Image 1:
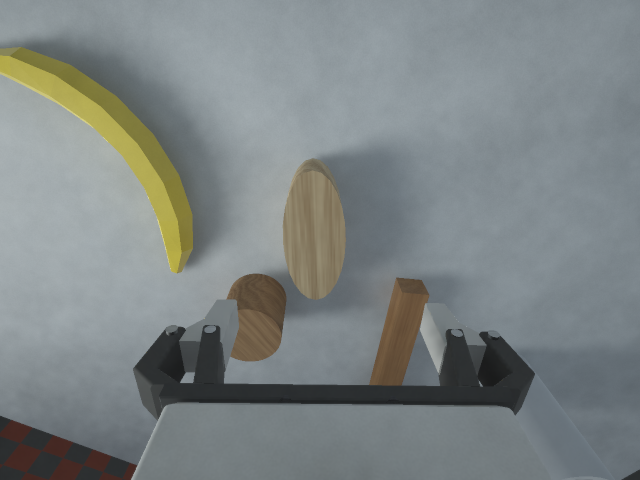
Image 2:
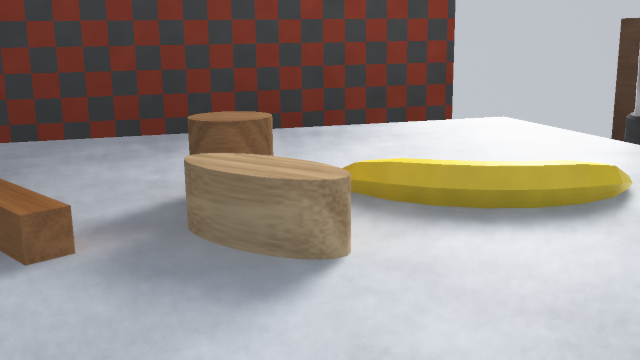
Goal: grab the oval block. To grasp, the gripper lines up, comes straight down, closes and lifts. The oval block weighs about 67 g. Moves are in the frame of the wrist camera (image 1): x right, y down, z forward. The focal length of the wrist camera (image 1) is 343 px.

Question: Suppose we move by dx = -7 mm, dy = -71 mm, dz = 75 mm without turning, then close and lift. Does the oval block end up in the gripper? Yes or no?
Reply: Yes
